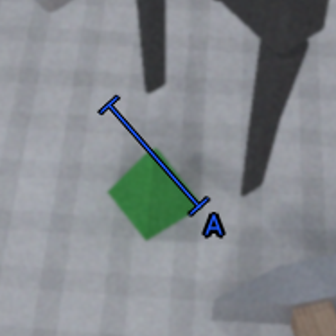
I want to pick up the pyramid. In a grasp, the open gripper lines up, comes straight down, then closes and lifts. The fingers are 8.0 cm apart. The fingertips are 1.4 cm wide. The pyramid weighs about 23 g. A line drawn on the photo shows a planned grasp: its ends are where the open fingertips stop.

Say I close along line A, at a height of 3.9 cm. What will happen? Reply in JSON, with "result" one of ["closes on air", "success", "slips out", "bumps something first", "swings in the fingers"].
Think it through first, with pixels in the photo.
Open fingertips: (108, 104) and (198, 206)
Way in: clear.
The fingers overlap it by 0.3 cm from their tips.
Width at the pads: 0.8 cm
Once gripped, the pads press on it about 20° from head-on.
Weight: about 23 g
Center of mass: (154, 186), 0.0 cm horizontally from the middle of where it's gripped
The pads can hold that.
Answer: {"result": "success"}
